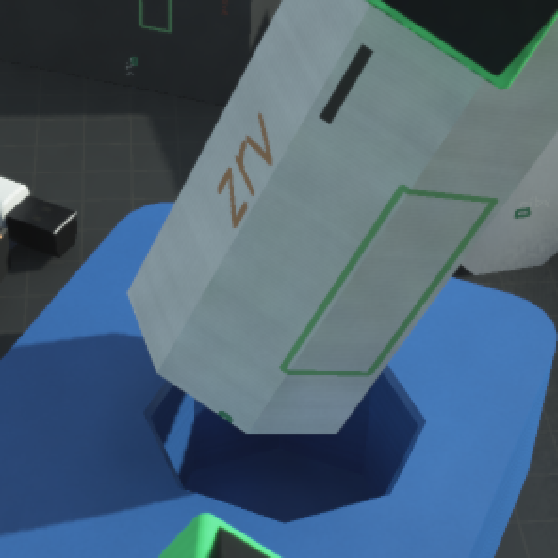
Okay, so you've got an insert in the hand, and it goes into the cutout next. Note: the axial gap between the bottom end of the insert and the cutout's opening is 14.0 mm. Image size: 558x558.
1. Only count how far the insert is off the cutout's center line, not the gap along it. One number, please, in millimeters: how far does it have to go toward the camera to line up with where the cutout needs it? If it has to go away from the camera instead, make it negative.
+2 mm
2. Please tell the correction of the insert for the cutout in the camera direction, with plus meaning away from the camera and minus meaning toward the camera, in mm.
-2 mm
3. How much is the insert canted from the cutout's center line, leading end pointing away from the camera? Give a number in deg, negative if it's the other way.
2
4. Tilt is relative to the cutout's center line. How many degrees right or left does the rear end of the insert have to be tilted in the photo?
23° left.
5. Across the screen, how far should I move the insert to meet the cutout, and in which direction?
6 mm to the right
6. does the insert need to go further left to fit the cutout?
no
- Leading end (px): [251, 336]
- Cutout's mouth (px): [285, 417]
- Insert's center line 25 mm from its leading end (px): [326, 216]
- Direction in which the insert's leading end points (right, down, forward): [-0.42, 0.66, 0.62]
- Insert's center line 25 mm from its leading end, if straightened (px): [256, 197]
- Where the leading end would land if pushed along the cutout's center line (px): [248, 404]
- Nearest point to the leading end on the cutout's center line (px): [289, 348]
